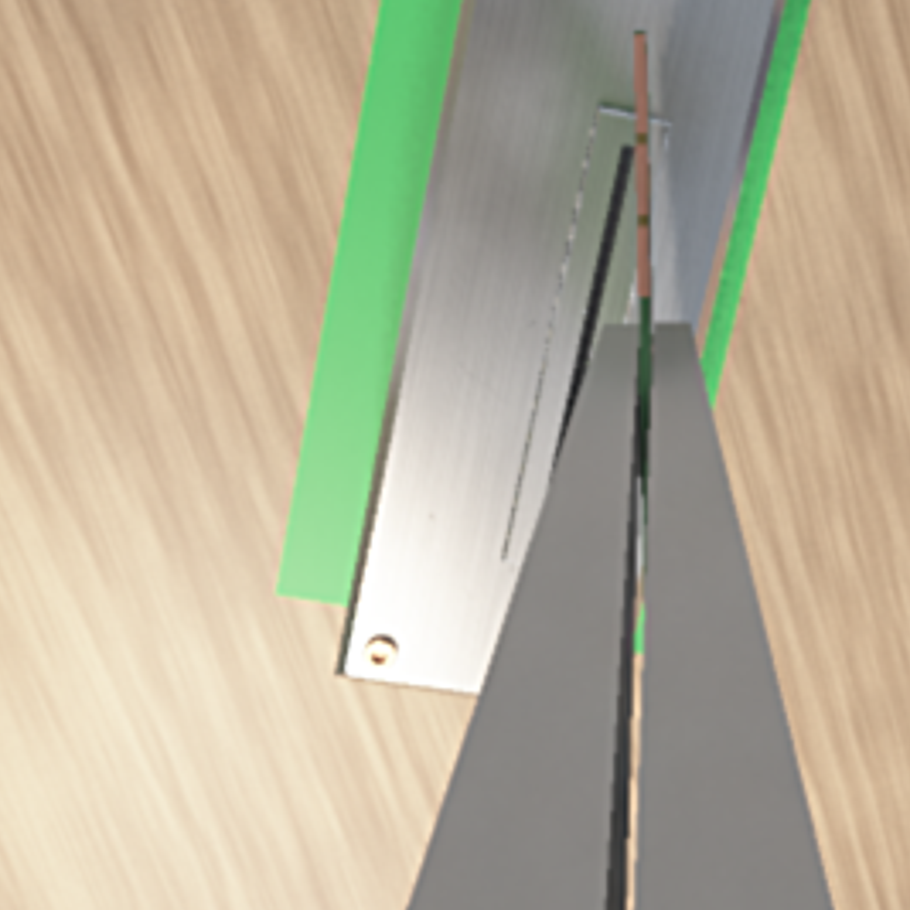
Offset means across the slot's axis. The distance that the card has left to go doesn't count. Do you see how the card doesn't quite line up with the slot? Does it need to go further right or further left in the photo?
It needs to go further left.
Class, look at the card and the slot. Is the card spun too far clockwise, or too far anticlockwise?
anticlockwise
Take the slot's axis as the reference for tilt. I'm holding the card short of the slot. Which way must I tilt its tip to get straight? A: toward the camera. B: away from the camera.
A
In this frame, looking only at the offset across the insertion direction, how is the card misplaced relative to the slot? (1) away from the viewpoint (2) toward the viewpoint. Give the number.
2
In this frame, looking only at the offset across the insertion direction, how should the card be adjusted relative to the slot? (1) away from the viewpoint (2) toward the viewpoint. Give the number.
1
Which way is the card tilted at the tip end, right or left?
Right
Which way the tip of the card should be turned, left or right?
It should be turned to the left.
